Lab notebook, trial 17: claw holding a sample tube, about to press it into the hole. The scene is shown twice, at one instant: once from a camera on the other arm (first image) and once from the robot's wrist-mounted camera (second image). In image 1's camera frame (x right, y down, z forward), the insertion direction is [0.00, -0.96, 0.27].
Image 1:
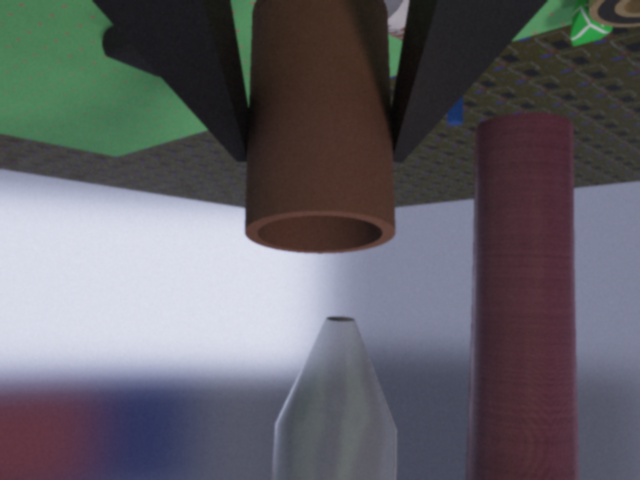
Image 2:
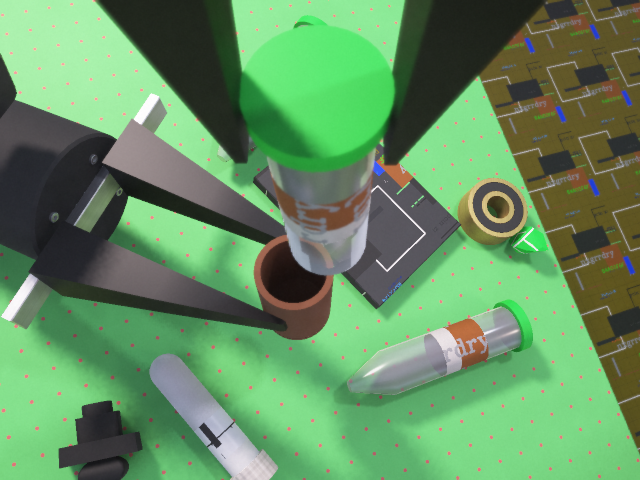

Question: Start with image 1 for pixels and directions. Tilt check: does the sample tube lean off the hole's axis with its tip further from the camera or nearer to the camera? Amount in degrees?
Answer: Further, 2°
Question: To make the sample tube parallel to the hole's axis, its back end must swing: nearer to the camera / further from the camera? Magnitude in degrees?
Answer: Further, 2°
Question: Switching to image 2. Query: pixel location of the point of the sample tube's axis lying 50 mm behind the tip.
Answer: (325, 210)
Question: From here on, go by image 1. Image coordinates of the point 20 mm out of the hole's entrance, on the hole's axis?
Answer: (319, 323)
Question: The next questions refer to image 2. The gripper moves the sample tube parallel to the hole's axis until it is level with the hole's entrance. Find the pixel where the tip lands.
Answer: (328, 273)
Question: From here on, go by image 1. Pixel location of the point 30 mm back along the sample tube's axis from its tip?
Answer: (334, 451)
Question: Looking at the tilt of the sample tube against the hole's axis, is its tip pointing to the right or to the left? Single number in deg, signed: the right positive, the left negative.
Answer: 3
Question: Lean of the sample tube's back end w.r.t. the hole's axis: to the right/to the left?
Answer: Left
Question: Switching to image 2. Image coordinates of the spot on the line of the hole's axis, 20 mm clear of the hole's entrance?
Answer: (292, 254)
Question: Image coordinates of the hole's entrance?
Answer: (293, 271)
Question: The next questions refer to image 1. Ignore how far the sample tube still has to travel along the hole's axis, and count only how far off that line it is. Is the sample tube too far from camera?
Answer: Yes
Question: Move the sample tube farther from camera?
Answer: No
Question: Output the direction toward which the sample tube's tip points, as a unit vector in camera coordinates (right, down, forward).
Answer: [0.05, -0.95, 0.30]
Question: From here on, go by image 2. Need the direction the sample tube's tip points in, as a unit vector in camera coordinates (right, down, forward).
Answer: [0.04, 0.34, 0.94]
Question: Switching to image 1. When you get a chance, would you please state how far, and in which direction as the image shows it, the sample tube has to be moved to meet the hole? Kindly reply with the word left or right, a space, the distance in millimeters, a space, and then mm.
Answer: left 4.6 mm
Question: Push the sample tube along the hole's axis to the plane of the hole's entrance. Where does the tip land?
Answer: (339, 250)
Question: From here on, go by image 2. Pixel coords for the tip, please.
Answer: (329, 259)
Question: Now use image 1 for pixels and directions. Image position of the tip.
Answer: (340, 318)
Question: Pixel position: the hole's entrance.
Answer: (319, 234)
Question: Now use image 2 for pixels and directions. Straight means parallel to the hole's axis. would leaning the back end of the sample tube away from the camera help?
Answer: yes
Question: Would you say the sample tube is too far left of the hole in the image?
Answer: No
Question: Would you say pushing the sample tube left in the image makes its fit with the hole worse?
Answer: No
